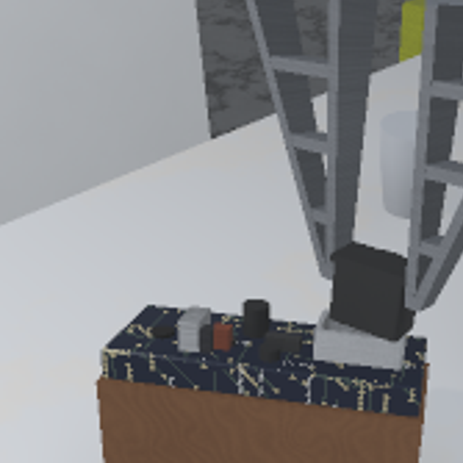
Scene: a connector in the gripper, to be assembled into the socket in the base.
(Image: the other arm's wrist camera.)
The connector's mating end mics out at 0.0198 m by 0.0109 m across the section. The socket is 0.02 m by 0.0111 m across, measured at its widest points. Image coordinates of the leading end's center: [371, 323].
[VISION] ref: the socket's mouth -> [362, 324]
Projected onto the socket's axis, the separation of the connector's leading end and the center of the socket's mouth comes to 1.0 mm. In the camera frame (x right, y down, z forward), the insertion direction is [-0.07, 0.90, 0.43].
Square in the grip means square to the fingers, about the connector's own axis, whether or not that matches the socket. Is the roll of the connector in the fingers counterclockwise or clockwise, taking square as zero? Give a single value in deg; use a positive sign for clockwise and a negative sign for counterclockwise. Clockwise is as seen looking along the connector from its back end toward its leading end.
-9.1
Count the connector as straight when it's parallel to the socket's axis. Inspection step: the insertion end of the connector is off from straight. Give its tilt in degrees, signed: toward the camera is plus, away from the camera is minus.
-3.9°
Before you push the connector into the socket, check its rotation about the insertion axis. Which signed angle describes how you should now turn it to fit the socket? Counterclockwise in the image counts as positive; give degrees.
+22.0°
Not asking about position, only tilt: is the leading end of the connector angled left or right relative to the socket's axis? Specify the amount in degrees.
2.3° left
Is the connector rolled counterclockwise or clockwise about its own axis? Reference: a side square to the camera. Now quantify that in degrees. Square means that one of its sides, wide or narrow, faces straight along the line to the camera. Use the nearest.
25.4° clockwise
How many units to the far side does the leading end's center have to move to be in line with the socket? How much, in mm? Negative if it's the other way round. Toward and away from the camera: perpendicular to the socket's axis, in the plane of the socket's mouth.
1.1
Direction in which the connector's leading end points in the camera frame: [-0.11, 0.87, 0.49]
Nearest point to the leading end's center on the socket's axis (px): [362, 321]
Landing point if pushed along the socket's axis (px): [370, 326]
